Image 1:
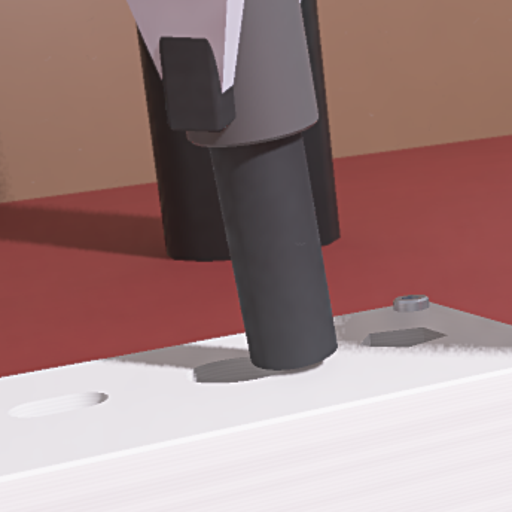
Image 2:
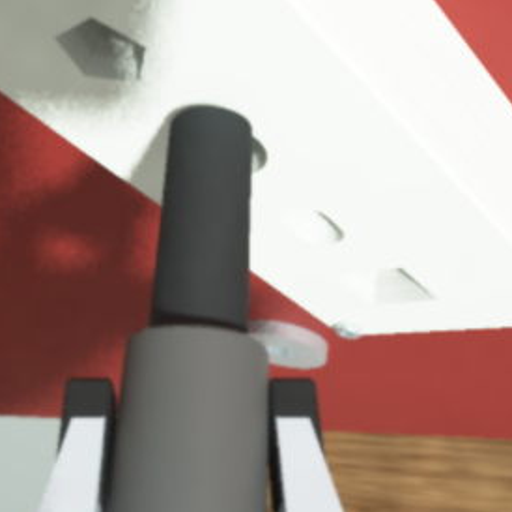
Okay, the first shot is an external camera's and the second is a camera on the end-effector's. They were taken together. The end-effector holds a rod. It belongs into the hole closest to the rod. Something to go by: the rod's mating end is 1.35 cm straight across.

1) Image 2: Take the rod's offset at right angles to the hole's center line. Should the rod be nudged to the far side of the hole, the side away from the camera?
Yes
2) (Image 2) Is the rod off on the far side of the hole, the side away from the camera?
No
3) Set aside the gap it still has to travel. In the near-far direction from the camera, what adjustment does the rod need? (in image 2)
Move it farther from the camera.
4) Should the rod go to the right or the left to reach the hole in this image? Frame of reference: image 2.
The right
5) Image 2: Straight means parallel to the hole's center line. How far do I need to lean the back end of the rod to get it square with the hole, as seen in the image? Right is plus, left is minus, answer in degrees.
-9°
